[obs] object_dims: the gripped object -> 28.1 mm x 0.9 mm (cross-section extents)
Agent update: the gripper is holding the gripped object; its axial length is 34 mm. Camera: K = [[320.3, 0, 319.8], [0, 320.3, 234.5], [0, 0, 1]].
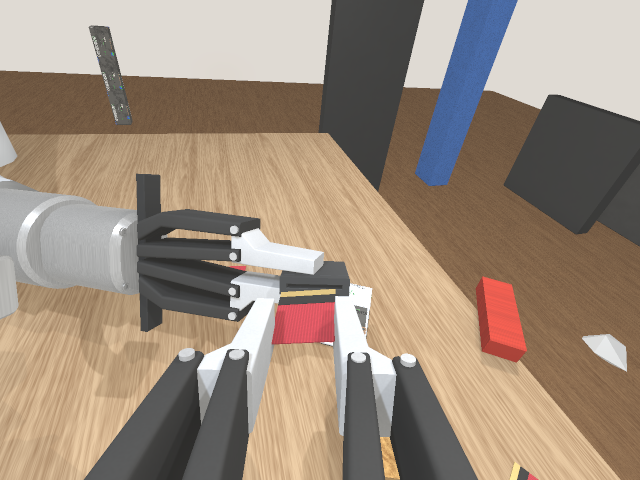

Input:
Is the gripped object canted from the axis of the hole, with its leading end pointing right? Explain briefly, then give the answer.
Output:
Leading end at [308, 291]
30 mm back along its center line: [302, 335]
If it were straight, that would be at [305, 315]
The difference has a component of 2.0 px left
At about 2.35 px/mm, that's 2.0 / 2.35 = 0.9 mm
Its tail end leans asin(0.9 / 30) = 2° that way, so its leading end points right
So: Yes
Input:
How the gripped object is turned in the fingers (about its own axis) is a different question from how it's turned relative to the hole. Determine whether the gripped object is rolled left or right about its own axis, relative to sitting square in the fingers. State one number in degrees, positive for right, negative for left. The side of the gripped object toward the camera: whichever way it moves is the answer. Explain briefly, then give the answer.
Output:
Across its leading end, its midline runs from [281, 292] to [334, 289]
Square in the fingers, that would run from [281, 289] to [334, 292]
So it's rolled about 8° left
So: -8
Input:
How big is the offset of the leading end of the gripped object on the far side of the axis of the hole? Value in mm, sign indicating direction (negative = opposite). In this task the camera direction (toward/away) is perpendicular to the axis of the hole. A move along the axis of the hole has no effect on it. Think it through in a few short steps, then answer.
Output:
Leading end at [308, 291], hole at [314, 286]
Gap along the axis ≈ 3.7 mm
Pushed straight in, it lands at [308, 288]
Its miss has a component of 2.5 px away from the camera
Scale that way ≈ 1.83 px/mm
Offset = 2.5 / 1.83 = 1.4 mm
So: 1.4
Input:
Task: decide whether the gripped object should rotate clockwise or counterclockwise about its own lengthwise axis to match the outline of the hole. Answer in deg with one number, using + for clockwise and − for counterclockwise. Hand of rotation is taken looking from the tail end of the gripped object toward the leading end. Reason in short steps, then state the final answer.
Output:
Across its leading end, its midline runs from [281, 292] to [334, 289]
Matched to the hole, that would run from [281, 289] to [334, 292]
So it's rolled about 8° counterclockwise
So: 8
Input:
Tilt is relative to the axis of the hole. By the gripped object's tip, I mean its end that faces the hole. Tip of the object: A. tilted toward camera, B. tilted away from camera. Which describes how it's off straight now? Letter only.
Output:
A
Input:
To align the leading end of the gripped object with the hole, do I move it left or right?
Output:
Right
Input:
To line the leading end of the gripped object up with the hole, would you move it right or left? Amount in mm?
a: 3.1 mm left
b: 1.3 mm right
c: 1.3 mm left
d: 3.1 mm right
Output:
d
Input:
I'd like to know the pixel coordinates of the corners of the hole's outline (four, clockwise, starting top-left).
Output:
[286, 284], [342, 285], [342, 289], [286, 287]
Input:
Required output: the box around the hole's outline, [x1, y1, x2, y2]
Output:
[286, 284, 342, 289]
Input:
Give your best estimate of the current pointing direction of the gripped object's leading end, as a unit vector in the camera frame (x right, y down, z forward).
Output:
[0.05, -0.48, 0.88]
